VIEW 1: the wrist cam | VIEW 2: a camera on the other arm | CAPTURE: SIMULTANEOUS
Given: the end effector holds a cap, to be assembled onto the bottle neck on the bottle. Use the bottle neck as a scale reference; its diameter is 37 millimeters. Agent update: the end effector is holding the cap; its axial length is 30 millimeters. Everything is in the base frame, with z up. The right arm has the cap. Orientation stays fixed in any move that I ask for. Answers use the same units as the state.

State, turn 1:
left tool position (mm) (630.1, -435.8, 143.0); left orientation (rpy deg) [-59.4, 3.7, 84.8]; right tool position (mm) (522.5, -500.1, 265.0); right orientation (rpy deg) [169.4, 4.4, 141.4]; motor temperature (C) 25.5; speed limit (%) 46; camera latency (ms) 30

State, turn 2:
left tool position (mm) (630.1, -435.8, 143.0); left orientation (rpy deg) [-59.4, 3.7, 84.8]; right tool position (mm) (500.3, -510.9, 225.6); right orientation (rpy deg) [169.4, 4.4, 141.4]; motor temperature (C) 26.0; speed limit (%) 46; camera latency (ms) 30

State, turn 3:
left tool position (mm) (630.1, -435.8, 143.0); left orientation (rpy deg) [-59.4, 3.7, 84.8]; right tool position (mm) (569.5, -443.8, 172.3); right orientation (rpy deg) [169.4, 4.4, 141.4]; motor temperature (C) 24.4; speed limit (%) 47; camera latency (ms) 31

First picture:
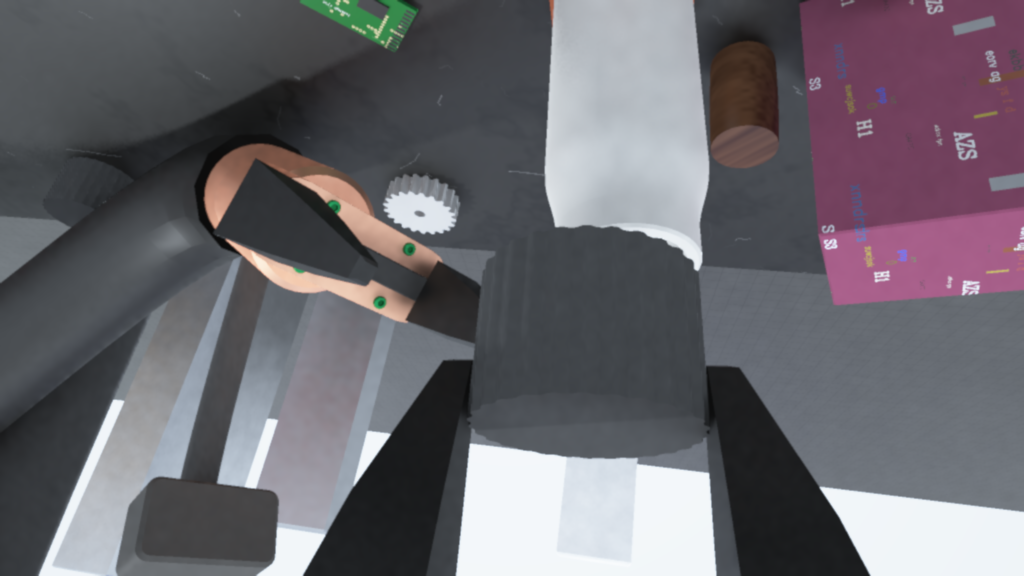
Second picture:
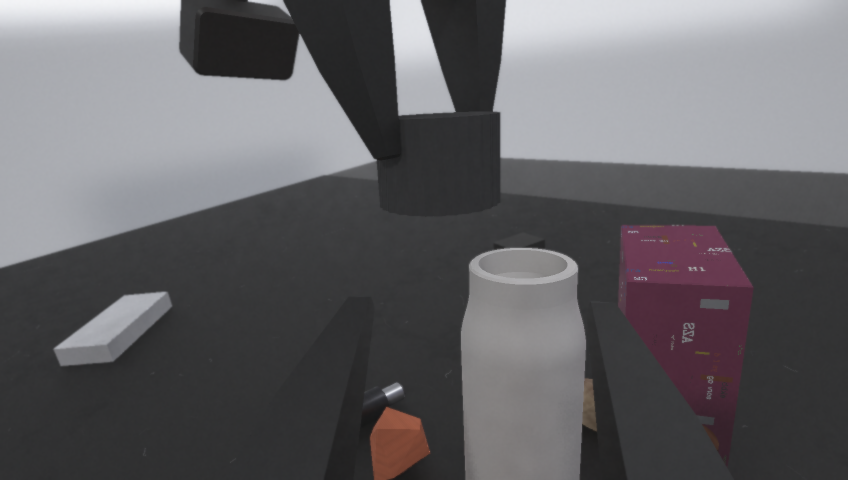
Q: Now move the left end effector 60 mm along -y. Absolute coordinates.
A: (630.1, -495.8, 143.0)
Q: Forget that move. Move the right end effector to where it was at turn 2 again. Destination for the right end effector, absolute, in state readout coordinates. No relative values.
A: (500.3, -510.9, 225.6)
